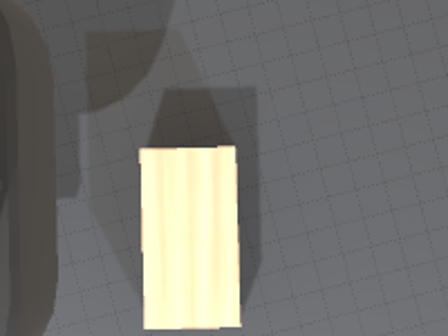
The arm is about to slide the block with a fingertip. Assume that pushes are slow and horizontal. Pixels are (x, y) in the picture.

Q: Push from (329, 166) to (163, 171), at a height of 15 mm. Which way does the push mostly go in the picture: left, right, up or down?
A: left

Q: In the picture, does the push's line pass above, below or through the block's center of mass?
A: Above it

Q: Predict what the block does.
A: It slides, and turns counterclockwise by about 45° (seen from above).
